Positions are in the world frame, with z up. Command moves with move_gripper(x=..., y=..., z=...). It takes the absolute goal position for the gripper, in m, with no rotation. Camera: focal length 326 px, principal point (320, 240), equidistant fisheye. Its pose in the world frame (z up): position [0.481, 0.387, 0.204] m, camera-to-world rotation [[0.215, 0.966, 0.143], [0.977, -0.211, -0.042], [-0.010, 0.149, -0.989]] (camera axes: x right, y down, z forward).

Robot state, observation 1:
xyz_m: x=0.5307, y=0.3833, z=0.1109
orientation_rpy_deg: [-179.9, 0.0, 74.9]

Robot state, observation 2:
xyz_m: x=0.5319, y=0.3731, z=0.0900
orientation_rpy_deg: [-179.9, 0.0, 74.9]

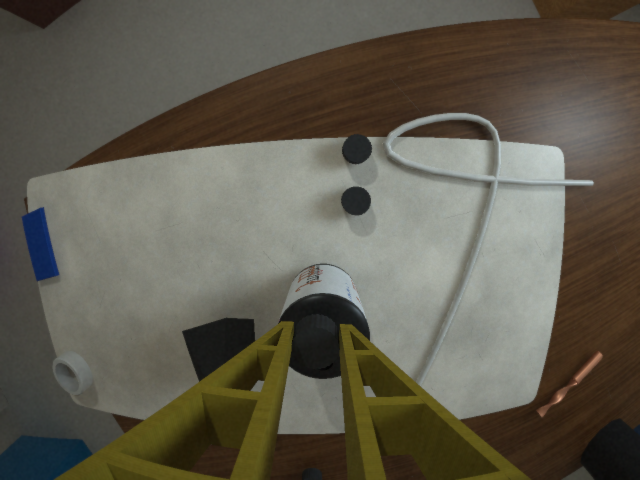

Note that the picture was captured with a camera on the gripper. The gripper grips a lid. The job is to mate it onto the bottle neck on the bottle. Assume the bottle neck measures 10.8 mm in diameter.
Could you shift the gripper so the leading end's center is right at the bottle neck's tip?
move_gripper(x=0.5456, y=0.3726, z=0.0883)
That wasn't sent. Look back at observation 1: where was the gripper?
x=0.5307, y=0.3833, z=0.1109
